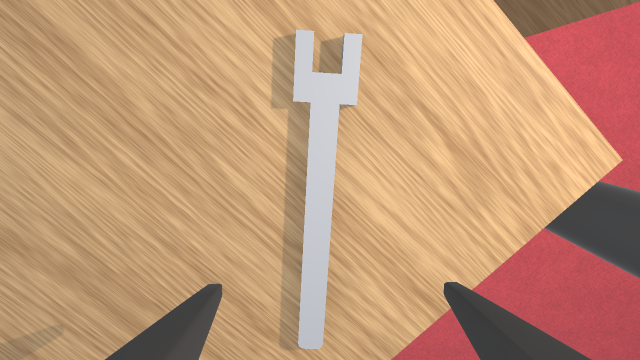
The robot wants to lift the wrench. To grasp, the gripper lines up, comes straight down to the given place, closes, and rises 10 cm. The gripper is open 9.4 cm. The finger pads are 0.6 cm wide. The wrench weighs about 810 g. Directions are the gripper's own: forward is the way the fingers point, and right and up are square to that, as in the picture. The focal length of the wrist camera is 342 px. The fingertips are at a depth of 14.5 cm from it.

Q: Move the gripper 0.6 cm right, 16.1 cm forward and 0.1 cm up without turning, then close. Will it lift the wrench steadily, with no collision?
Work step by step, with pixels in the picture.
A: Open fingertips: (274, 192) and (381, 192)
Their height above the table: 0.4 cm
Way in: clear.
The fingers overlap it by 1.0 cm from their tips.
Width at the pads: 2.3 cm
Once gripped, the pads press on it head-on.
Weight: about 810 g
Center of mass: (319, 189), 0.3 cm horizontally from the middle of where it's gripped
The pads can hold that.
Answer: Yes.

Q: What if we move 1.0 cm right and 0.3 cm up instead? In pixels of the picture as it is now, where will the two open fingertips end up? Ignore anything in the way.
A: (245, 283) and (466, 282)

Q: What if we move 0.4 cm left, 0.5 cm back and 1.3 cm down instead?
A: (211, 326) and (437, 323)
